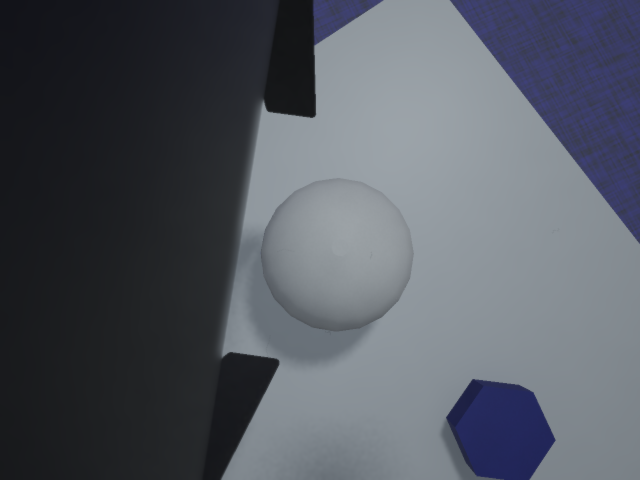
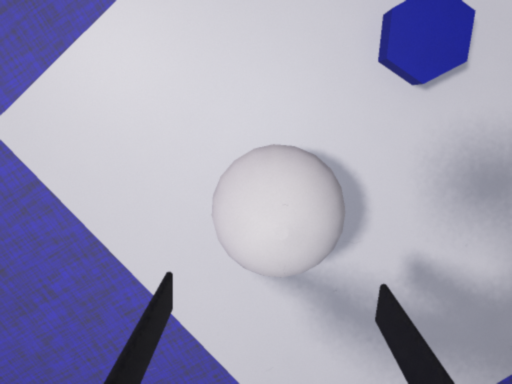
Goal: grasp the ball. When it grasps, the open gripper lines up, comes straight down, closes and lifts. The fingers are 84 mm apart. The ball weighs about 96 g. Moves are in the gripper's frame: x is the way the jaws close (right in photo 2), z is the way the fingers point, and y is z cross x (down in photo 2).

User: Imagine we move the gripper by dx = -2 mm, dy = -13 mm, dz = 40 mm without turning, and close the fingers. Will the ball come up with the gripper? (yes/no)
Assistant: yes

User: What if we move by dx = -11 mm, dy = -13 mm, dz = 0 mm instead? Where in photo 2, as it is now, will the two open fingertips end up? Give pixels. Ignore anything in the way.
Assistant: (146, 261) and (354, 273)

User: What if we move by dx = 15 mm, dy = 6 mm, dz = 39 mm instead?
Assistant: (220, 266) and (381, 275)

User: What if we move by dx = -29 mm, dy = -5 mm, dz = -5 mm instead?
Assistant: (95, 282) and (308, 294)

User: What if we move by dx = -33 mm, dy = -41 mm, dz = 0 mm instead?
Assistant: (87, 190) and (305, 202)
